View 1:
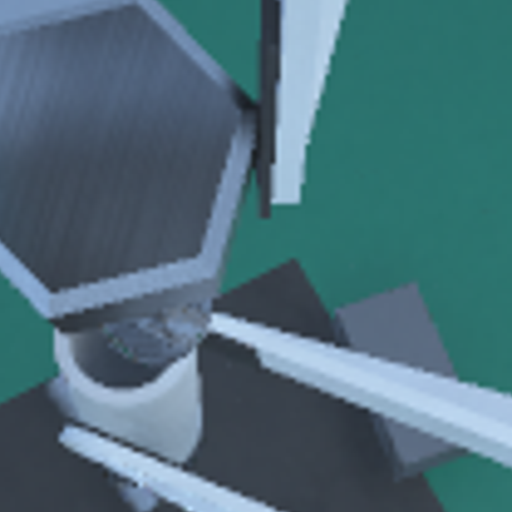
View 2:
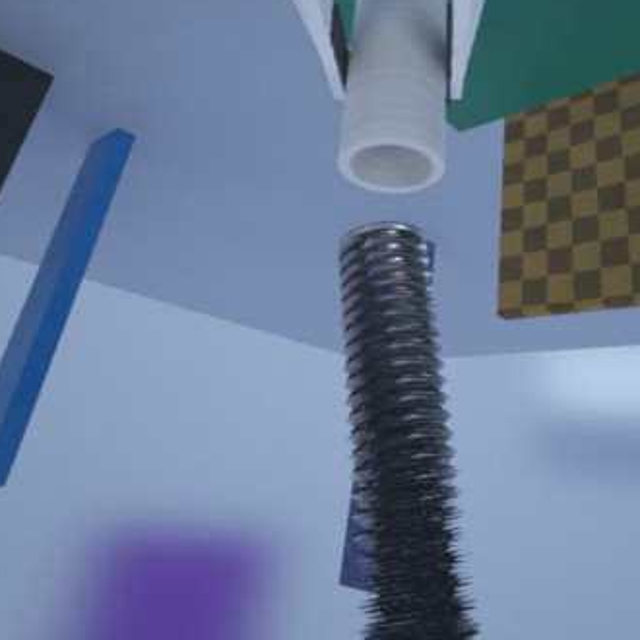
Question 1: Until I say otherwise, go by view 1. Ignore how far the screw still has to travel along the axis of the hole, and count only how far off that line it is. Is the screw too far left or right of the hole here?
right
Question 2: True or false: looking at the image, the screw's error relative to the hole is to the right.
True
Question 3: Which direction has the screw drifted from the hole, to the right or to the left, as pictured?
It has drifted to the right.
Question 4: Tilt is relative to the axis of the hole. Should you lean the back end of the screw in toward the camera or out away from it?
away
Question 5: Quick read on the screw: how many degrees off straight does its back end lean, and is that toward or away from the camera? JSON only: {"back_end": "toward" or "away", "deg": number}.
{"back_end": "toward", "deg": 9}
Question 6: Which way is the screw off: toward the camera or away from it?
Toward the camera, 4.4 mm.
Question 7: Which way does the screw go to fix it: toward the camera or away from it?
Away from the camera, 4.4 mm.
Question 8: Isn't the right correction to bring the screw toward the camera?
No
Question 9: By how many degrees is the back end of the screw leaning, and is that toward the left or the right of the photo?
2°, toward the left.
